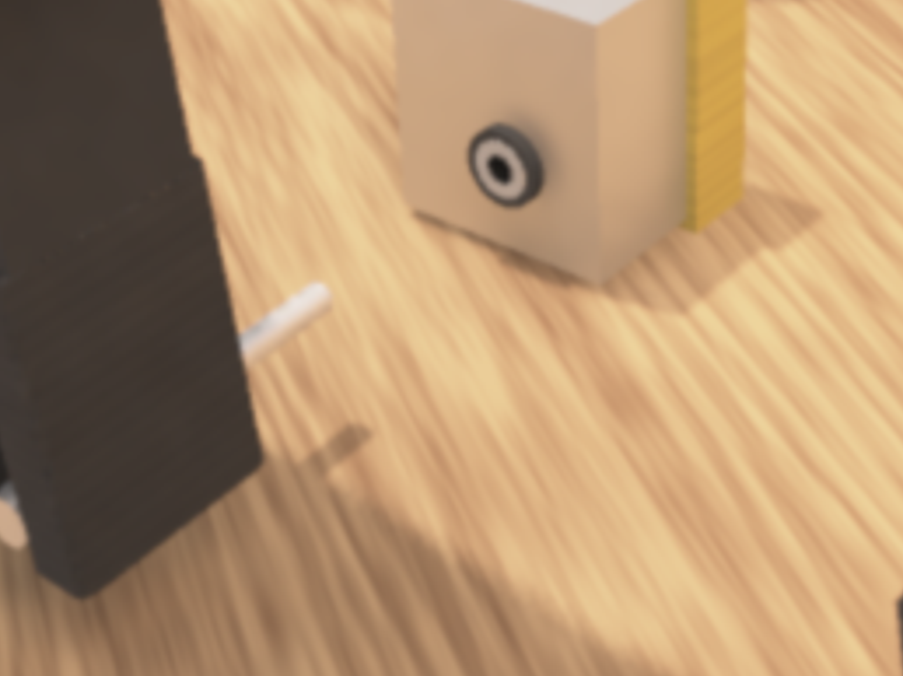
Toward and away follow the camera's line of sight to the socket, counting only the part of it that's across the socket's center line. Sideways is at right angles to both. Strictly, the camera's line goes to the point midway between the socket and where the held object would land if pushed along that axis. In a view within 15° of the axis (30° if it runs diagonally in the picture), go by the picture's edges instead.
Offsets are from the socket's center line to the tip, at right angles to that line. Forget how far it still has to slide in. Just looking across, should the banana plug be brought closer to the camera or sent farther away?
farther away
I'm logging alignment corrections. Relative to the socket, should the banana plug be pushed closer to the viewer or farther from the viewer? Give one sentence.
It should be pushed farther from the viewer.
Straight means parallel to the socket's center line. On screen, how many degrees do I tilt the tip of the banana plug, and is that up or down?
1.6°, down
